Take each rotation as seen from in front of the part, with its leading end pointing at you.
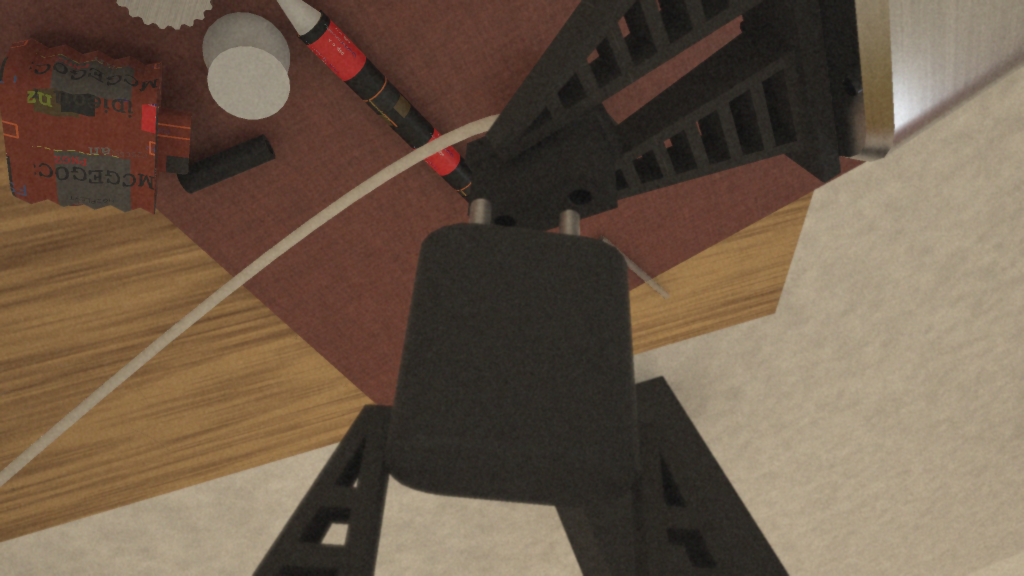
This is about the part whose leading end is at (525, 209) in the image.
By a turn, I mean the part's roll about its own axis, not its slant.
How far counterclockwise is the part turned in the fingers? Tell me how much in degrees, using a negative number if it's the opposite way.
5
